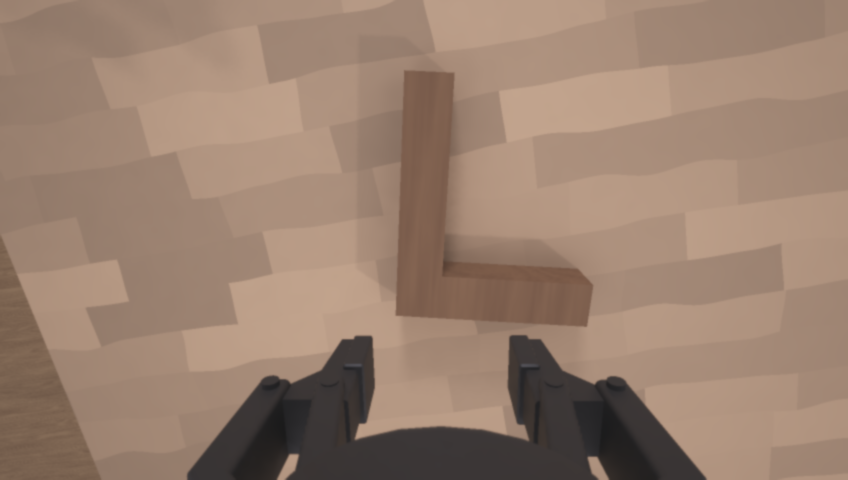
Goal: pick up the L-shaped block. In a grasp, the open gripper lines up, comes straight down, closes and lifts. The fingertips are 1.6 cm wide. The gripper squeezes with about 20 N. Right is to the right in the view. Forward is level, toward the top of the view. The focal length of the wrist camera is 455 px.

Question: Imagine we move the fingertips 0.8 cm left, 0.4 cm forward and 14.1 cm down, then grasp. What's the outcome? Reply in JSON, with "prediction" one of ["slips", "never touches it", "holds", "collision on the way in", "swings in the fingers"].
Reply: {"prediction": "holds"}
